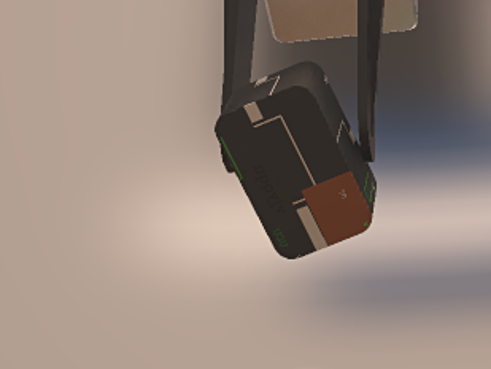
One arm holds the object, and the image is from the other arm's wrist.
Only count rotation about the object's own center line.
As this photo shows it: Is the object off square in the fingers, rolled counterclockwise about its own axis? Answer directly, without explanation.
yes
